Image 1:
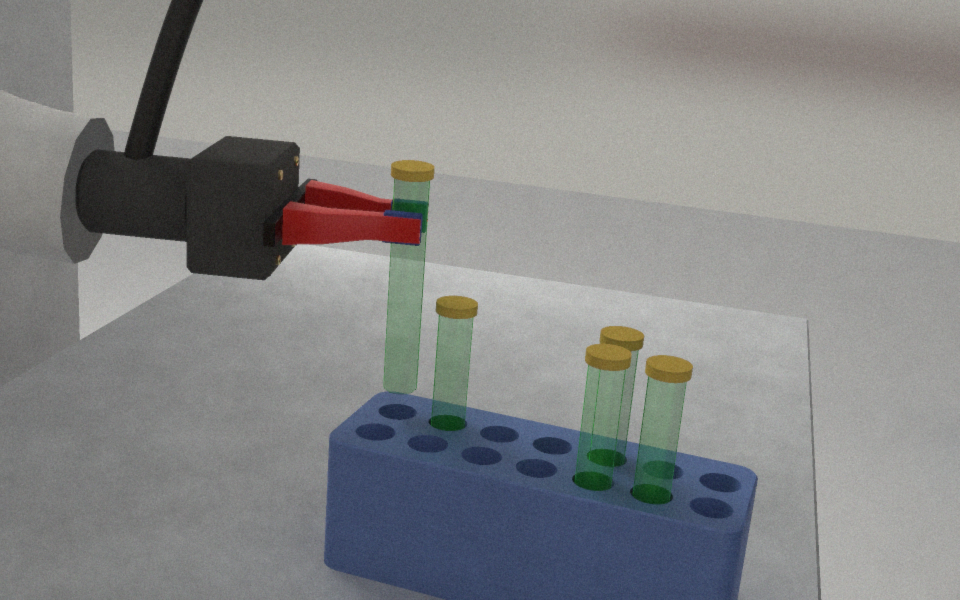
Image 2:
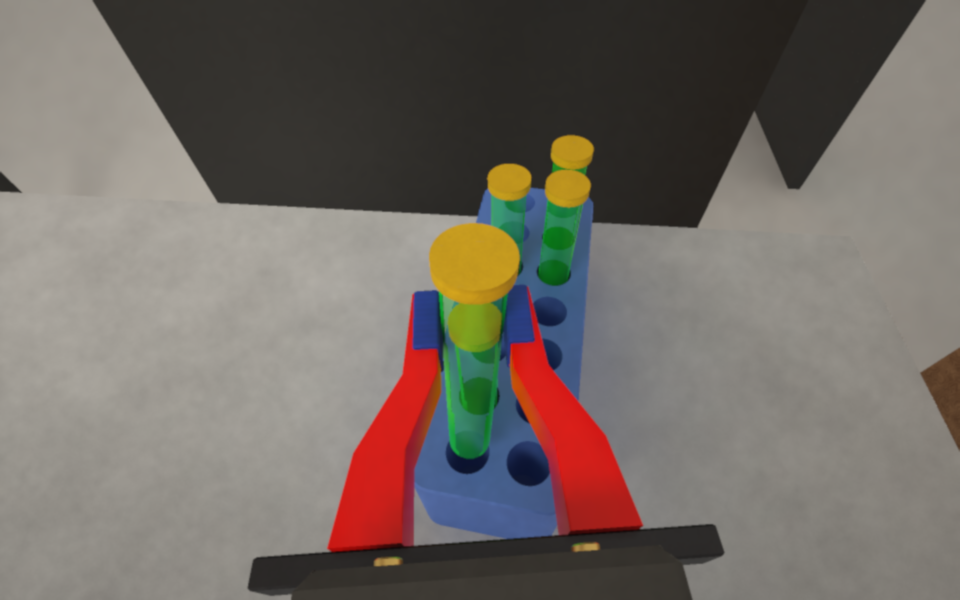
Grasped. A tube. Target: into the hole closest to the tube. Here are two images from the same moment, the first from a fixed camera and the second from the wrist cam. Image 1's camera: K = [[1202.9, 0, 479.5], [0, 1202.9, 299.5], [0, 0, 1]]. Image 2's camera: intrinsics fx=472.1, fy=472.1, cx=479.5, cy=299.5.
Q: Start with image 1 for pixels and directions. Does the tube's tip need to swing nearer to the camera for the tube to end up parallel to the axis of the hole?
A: Yes
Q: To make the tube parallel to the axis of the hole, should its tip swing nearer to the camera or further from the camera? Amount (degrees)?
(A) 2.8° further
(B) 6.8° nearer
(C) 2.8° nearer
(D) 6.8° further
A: C
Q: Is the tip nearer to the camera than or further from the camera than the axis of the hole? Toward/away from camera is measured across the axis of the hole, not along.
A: Nearer
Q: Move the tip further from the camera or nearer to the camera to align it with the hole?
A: Further
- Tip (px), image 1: (400, 388)
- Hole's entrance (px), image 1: (397, 411)
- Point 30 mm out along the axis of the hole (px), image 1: (400, 359)
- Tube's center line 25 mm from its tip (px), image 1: (402, 344)
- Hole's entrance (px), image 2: (467, 451)
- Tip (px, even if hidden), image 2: (469, 439)
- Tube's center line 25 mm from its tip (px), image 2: (470, 416)
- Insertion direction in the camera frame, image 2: [0.02, 0.59, 0.81]
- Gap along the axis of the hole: 14.6 mm
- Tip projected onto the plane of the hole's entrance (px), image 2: (470, 450)
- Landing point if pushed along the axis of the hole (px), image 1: (398, 413)
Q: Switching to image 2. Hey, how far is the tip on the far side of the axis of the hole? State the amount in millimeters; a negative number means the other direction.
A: 0.5
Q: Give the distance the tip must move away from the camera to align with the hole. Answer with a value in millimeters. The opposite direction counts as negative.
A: -0.5
